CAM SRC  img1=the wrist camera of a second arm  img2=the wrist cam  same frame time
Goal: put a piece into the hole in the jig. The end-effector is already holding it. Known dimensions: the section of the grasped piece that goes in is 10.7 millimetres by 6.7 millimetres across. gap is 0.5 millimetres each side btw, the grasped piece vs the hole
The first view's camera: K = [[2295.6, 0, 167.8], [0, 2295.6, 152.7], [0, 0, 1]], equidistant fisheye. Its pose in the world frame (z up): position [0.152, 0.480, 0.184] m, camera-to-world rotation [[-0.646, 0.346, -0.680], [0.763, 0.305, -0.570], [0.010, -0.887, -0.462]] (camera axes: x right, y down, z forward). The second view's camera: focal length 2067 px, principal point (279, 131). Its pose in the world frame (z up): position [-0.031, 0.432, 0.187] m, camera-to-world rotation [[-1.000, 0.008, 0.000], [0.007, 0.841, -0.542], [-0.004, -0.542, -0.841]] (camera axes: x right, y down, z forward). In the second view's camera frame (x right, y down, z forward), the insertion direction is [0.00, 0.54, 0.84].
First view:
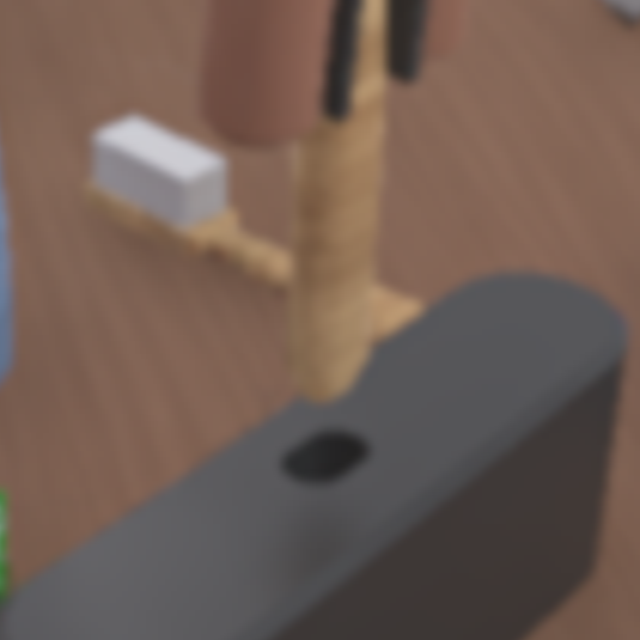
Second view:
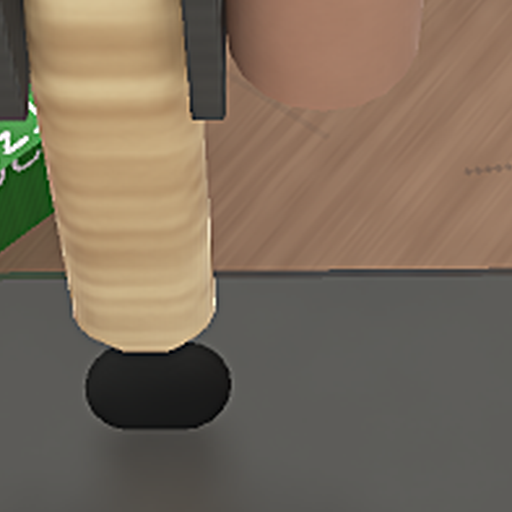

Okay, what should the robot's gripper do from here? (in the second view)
It's lined up and straight, so guide it straight in.
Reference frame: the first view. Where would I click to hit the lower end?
(326, 387)
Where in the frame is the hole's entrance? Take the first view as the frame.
(325, 456)
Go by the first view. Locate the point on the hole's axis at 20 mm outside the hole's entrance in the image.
(334, 304)
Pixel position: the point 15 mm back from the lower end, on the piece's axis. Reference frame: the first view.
(332, 269)
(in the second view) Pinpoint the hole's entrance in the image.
(158, 385)
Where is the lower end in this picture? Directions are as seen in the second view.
(147, 328)
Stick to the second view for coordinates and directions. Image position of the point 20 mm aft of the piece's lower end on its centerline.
(130, 192)
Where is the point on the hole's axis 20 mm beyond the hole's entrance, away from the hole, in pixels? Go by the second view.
(143, 263)
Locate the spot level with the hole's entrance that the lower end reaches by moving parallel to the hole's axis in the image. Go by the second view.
(154, 382)
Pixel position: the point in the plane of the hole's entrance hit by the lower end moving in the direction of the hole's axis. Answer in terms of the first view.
(322, 457)
